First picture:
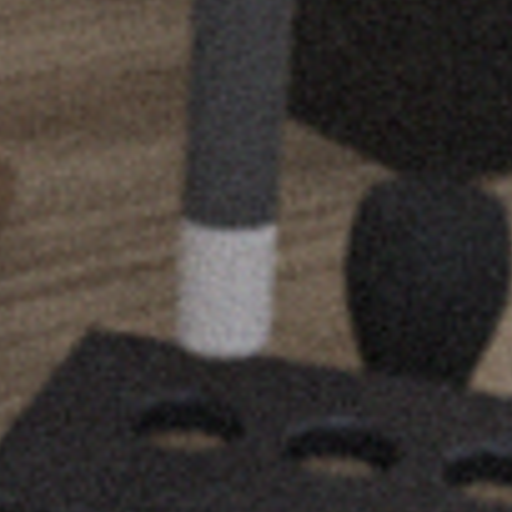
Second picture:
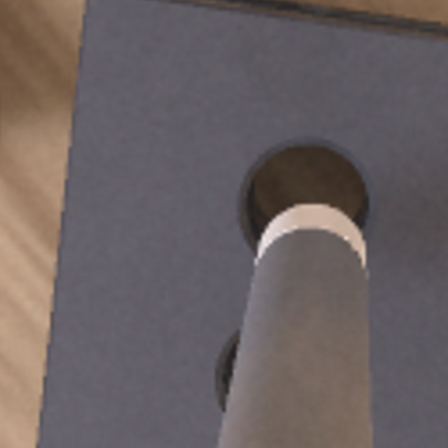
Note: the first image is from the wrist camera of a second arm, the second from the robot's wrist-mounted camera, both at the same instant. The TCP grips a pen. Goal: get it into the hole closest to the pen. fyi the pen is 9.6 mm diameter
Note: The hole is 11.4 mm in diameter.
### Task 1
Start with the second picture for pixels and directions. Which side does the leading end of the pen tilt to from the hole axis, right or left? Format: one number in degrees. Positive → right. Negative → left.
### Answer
0
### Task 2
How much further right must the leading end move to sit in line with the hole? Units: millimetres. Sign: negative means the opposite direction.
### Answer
-0.6
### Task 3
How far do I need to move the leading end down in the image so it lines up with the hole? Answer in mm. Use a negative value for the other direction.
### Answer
-2.9
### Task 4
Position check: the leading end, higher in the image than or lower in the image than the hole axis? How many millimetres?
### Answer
2.9 mm lower
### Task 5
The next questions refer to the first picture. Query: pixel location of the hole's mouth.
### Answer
[187, 419]
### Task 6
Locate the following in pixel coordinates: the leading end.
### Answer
[221, 344]
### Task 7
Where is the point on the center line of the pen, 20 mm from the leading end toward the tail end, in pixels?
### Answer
[232, 156]
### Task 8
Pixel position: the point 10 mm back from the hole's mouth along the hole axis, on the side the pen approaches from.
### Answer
[192, 330]
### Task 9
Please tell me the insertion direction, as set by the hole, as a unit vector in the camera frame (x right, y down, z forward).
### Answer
[-0.06, 0.89, 0.44]
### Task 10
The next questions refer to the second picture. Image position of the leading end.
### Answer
[312, 256]
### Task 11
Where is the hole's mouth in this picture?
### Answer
[307, 208]
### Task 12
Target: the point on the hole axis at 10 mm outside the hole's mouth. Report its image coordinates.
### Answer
[305, 225]
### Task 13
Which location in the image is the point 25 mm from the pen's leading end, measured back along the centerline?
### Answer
[307, 309]
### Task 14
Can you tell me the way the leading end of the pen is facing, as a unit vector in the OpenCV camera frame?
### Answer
[0.02, -0.34, 0.94]
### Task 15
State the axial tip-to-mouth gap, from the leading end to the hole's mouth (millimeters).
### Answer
8.5
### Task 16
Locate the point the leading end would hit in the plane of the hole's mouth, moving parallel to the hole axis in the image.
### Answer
[313, 240]
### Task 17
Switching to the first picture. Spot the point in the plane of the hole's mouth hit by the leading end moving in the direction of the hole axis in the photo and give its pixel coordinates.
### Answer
[216, 419]
